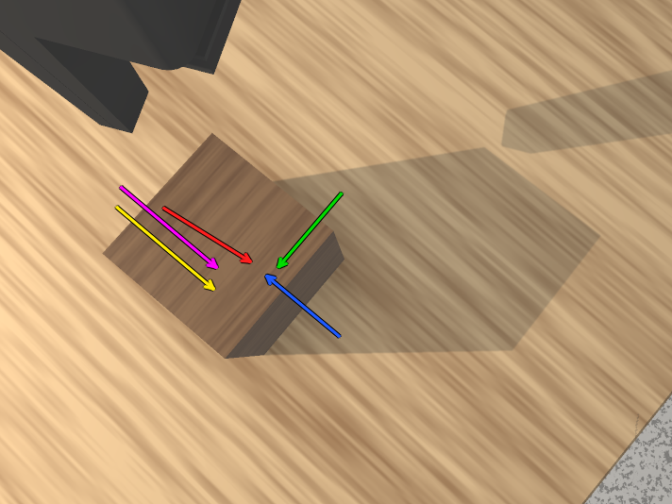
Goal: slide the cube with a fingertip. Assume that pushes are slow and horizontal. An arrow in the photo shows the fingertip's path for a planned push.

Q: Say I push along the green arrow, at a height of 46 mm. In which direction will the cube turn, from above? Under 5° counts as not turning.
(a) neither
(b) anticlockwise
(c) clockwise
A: c
